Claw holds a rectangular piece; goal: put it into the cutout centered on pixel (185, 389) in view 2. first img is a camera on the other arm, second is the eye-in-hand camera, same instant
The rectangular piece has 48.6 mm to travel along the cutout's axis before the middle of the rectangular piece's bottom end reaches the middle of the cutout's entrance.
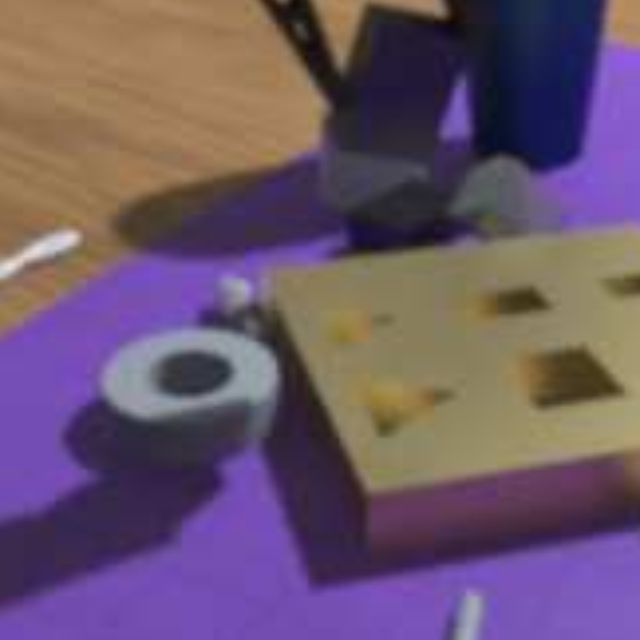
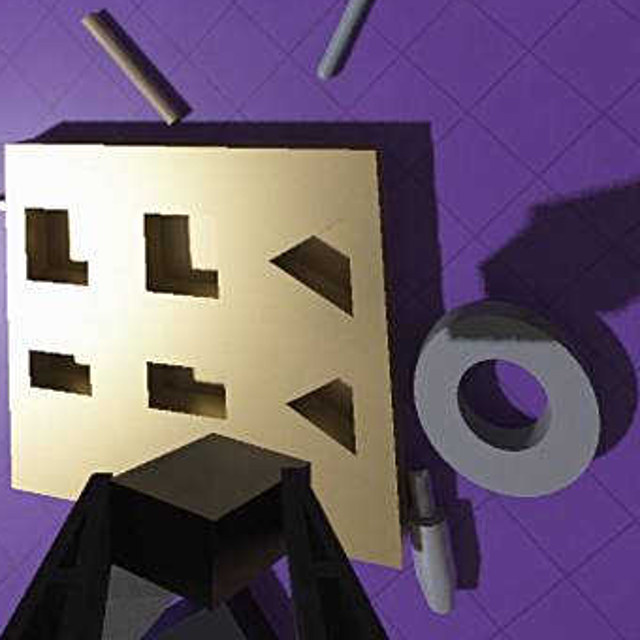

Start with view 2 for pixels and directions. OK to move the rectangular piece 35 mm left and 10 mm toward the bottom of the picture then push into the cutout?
Not yet. Tilt the rectangular piece's tail end 15.5 deg right and 9.2 deg toward the bottom of the picture, pivoting on its leading end. Then make that move, and push it straight in.

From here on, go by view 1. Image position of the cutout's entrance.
(501, 303)

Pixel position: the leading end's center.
(376, 144)

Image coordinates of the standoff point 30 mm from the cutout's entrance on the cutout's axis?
(504, 190)

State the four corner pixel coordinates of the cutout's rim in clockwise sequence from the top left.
(450, 297), (533, 286), (554, 309), (467, 321)

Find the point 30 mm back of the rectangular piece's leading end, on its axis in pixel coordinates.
(416, 27)

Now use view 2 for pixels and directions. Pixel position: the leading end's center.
(259, 481)

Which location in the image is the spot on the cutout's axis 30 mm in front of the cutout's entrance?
(137, 447)

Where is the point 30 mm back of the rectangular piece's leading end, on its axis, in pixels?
(162, 537)

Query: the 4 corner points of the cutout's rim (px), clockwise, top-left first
(146, 361), (224, 371), (226, 420), (147, 408)

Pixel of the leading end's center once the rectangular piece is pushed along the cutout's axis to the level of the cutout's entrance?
(313, 374)

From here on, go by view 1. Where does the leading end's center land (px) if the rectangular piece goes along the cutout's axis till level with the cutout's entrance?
(376, 338)

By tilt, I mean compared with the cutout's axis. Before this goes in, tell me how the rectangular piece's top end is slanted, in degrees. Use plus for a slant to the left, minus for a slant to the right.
-17.6°
